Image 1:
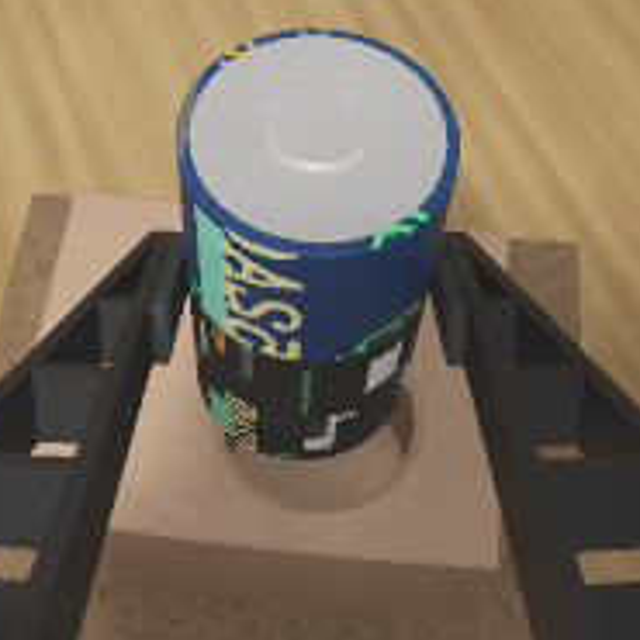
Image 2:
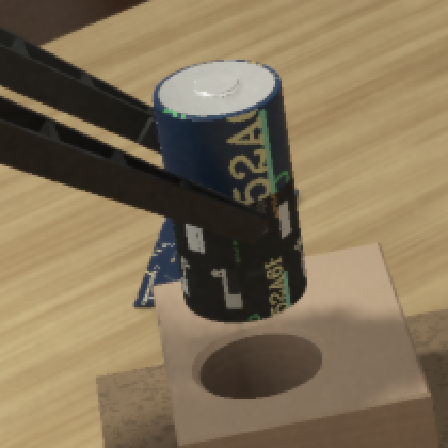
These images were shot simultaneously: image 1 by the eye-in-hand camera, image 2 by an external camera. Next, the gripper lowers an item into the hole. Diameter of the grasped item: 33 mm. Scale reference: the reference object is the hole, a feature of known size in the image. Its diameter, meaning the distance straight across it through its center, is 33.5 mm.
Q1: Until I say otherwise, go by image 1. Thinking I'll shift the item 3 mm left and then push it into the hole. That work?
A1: Not yet. That move goes the wrong way. Move the item 3 mm right. Then push it straight in.
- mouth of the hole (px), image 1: (318, 413)
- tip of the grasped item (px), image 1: (301, 365)
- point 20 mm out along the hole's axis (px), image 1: (320, 366)
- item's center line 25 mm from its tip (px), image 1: (307, 287)
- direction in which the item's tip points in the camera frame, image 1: [-0.02, 0.67, 0.74]
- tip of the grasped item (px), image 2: (245, 290)
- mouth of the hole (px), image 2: (259, 360)
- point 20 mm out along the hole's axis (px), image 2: (248, 297)
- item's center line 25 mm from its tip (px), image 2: (234, 209)
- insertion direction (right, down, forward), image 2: [0.11, 0.88, 0.47]
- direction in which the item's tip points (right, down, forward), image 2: [0.08, 0.87, 0.49]
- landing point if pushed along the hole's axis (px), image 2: (257, 355)
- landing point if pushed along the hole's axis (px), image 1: (301, 413)

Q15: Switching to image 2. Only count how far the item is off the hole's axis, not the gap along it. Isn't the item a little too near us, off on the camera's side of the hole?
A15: No
